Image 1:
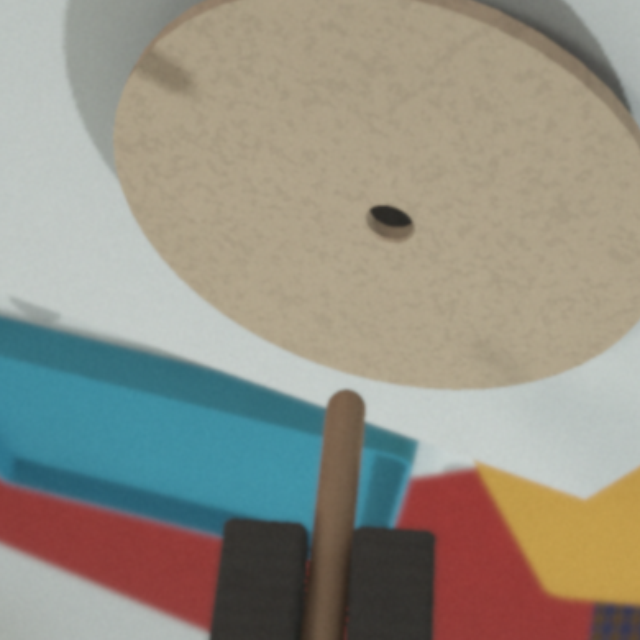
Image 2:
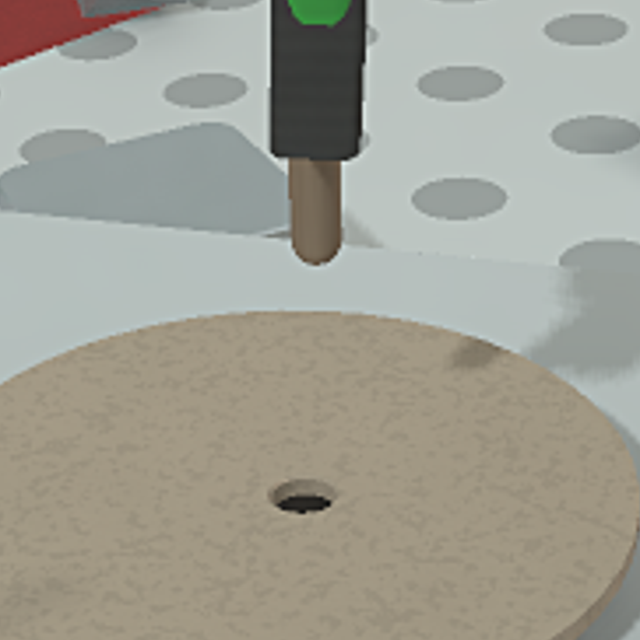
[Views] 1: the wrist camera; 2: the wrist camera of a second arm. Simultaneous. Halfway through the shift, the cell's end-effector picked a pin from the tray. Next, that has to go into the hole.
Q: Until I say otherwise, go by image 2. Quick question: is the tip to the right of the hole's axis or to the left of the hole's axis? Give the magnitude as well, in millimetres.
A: right, 2.2 mm
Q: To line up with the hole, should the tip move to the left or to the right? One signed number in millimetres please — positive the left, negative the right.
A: +2.2
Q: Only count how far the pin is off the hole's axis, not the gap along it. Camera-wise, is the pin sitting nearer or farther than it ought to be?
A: nearer
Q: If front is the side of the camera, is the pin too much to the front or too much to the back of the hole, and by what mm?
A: Too much to the front, 1.2 mm.
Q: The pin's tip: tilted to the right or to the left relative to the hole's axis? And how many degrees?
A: 0.0 degrees
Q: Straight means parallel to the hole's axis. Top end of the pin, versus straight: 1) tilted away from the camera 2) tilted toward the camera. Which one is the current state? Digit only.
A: 2
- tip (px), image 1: [348, 392]
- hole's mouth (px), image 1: [388, 224]
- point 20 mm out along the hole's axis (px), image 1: [352, 352]
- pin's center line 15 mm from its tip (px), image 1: [335, 508]
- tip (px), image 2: [317, 259]
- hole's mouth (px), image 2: [303, 493]
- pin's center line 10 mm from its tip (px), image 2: [314, 169]
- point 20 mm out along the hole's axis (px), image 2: [296, 318]
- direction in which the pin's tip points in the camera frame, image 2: [0.09, 0.70, 0.70]
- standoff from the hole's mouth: 26.8 mm
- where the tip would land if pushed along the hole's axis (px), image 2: [325, 498]
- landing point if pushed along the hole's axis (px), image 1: [397, 214]
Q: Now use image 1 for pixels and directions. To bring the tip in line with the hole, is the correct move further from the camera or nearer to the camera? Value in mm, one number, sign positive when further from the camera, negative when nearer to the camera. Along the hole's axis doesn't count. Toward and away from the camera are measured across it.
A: +2.3
